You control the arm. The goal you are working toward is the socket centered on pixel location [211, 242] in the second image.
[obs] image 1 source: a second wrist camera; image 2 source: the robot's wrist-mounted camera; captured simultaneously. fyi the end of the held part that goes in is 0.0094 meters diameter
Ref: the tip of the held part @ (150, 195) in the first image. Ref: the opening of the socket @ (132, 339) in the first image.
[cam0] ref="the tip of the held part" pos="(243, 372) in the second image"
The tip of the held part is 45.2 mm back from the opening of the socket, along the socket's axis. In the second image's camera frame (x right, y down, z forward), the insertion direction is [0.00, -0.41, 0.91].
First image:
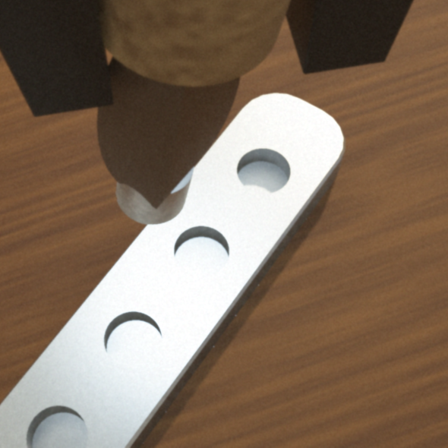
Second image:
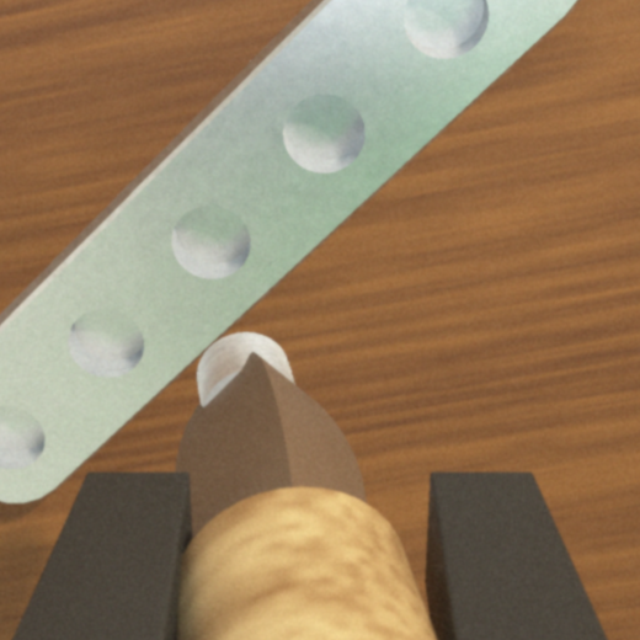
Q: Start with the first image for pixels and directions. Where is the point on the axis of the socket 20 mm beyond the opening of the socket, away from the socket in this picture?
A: (122, 299)

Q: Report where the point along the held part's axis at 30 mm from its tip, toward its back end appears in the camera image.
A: (178, 47)

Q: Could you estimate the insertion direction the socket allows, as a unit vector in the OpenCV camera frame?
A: [0.11, 0.50, 0.86]

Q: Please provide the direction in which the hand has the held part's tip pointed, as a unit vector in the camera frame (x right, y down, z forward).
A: [-0.04, 0.51, 0.86]

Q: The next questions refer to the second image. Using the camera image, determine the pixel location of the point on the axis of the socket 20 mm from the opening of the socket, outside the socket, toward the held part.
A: (199, 304)

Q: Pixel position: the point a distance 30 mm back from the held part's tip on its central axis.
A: (282, 546)

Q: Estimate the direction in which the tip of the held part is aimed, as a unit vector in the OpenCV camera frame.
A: [-0.15, -0.40, 0.90]

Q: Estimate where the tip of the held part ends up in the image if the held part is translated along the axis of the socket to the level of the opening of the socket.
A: (259, 214)

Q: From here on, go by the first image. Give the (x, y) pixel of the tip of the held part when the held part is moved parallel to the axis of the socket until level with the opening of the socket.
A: (165, 312)

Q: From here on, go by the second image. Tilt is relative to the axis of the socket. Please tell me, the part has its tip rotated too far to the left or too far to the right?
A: Too far to the left.

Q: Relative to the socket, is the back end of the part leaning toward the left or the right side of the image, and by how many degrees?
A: Toward the right side, 9 degrees

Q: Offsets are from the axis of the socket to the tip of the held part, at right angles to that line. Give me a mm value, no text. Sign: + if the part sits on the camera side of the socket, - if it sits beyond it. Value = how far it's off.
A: 5.1
